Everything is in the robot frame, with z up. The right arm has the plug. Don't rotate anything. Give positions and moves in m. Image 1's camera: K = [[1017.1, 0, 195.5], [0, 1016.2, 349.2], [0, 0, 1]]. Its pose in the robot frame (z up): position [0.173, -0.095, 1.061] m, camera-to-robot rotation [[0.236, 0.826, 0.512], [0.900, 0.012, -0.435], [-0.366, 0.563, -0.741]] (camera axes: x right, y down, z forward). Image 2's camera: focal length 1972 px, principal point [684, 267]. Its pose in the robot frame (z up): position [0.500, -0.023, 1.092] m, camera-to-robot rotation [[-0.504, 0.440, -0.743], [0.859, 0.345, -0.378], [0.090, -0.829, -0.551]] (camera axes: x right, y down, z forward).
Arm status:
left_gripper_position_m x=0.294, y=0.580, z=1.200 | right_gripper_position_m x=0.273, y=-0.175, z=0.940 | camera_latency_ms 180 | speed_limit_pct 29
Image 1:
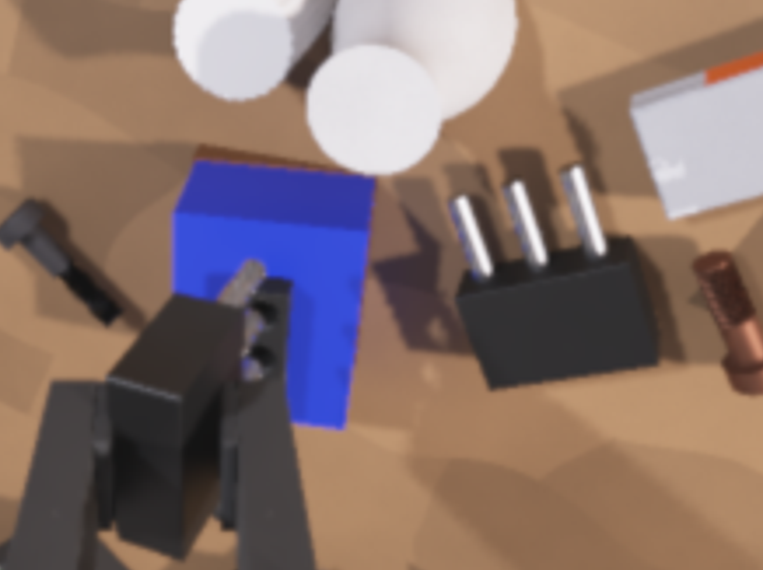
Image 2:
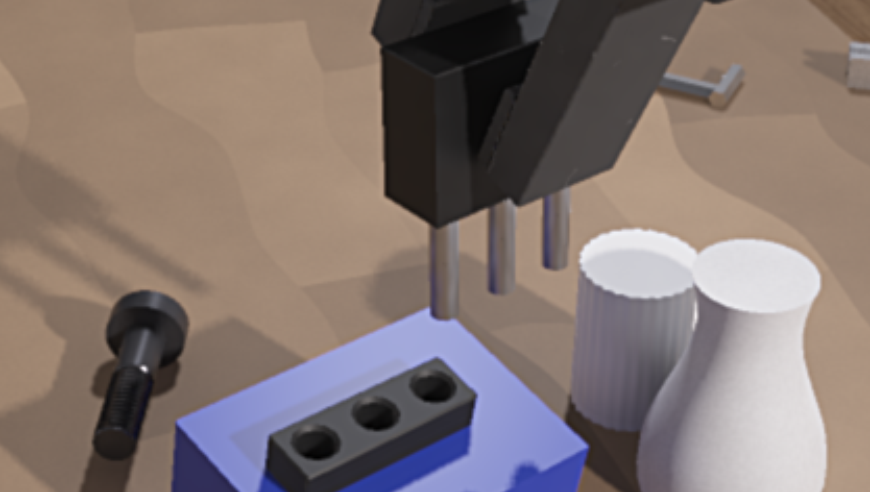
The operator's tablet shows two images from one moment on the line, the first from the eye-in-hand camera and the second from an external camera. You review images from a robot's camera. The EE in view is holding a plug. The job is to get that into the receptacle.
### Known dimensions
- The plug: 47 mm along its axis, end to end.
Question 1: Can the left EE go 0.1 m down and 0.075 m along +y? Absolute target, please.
x=0.294, y=0.655, z=1.100
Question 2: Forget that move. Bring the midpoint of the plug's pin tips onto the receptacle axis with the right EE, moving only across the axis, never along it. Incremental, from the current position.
x=0.022, y=-0.006, z=0.000
